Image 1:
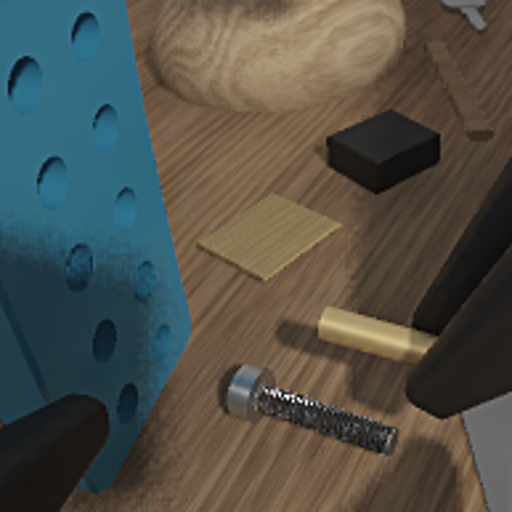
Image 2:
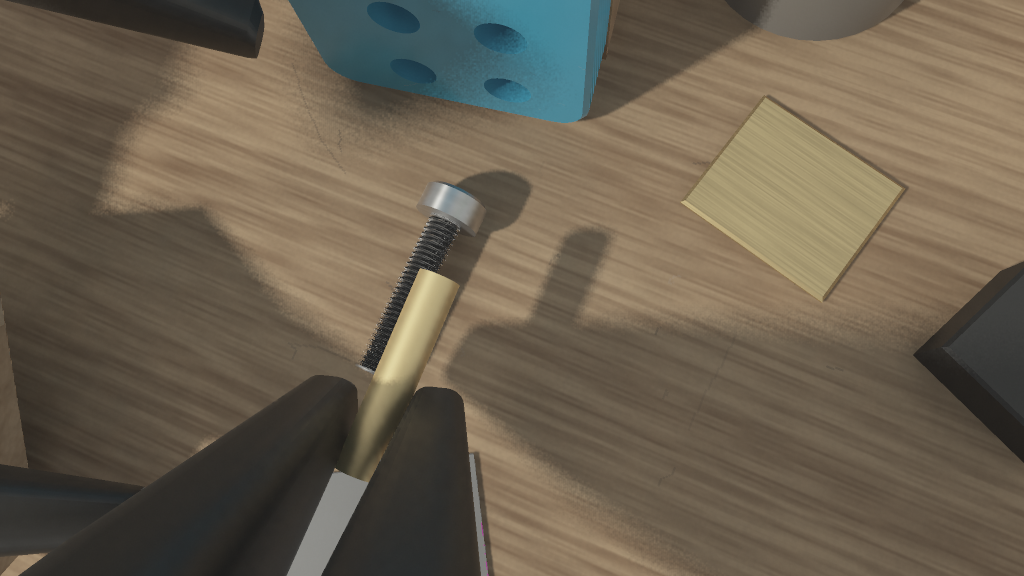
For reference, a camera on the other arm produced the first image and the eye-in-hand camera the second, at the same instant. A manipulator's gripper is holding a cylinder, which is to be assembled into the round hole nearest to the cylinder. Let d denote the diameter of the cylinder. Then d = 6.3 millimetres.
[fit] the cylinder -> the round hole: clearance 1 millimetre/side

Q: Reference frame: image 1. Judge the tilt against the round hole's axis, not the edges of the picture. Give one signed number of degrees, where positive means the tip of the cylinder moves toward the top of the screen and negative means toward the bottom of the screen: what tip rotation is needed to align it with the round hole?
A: -6.9
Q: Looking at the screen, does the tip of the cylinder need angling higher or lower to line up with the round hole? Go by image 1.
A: Lower
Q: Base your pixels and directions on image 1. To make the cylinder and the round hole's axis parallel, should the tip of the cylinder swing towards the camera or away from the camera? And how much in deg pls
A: 5.0° towards
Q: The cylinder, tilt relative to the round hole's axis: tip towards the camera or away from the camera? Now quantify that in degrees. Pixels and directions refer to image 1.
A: 5.0° away
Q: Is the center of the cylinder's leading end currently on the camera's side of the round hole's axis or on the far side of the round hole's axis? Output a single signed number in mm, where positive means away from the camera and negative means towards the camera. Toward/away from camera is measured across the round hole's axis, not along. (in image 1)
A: +2.3
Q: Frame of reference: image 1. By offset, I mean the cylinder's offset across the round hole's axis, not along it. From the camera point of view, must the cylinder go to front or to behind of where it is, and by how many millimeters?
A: To front, 2.3 mm
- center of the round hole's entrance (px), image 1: (144, 281)
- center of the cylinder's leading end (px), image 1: (325, 322)
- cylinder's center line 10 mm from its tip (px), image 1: (375, 337)
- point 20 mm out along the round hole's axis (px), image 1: (237, 295)
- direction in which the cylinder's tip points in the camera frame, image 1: [-0.94, -0.26, 0.21]
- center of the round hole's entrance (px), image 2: (500, 39)
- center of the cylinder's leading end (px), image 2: (439, 277)
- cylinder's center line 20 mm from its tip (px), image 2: (384, 405)
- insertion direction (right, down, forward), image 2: [0.24, -0.95, 0.19]
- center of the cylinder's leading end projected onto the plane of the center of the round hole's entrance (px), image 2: (501, 50)
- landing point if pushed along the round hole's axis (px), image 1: (148, 296)
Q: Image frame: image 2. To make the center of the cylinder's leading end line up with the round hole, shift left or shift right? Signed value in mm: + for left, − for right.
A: +0.5
